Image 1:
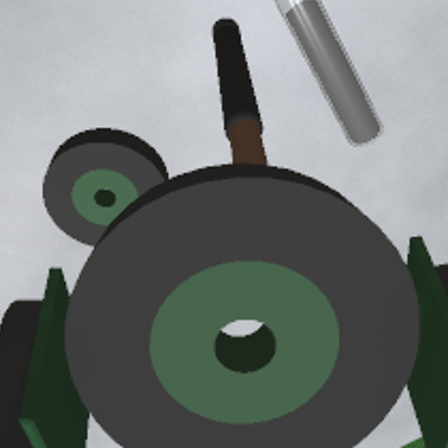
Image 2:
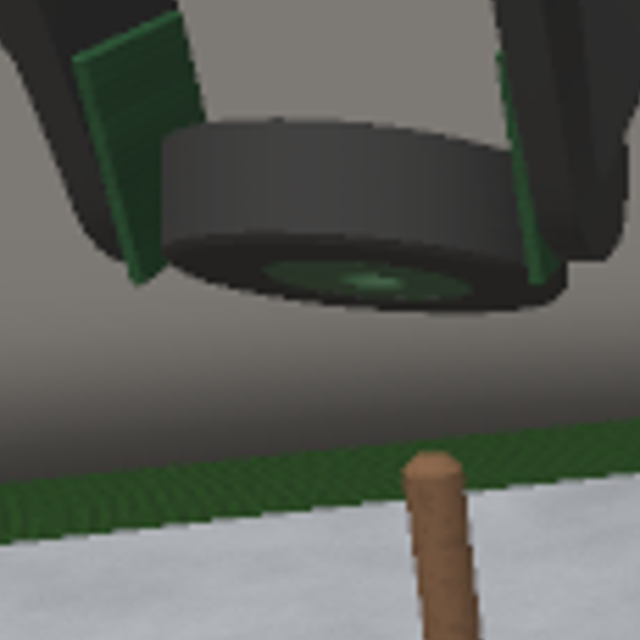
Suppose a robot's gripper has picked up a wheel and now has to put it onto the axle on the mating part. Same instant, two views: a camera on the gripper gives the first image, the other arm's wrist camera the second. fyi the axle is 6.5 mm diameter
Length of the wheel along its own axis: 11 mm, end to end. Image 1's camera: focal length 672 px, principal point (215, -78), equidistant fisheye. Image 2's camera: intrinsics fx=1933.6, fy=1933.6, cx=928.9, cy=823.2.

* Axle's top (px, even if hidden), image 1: (264, 240)
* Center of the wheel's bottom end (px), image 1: (239, 312)
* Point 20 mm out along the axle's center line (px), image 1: (280, 324)
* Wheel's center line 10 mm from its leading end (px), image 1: (244, 341)
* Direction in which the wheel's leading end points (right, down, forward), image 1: [-0.02, 0.20, 0.98]
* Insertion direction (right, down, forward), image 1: [-0.04, -0.14, 0.99]
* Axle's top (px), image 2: (430, 456)
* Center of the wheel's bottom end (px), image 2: (369, 281)
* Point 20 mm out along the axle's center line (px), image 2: (407, 268)
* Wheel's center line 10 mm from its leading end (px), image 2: (370, 184)
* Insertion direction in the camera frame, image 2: [0.01, 0.91, 0.42]
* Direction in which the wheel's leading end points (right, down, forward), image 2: [-0.04, 0.99, 0.09]
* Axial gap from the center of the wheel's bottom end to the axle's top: 18 mm
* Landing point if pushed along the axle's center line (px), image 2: (391, 452)
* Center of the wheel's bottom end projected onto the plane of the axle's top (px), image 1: (231, 235)

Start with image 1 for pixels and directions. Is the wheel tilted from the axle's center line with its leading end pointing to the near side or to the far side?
Far side

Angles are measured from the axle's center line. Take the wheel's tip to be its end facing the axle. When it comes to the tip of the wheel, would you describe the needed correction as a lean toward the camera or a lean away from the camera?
Toward

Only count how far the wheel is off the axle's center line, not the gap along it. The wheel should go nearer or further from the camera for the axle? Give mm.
Further, 2 mm.

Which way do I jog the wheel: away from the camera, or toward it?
away
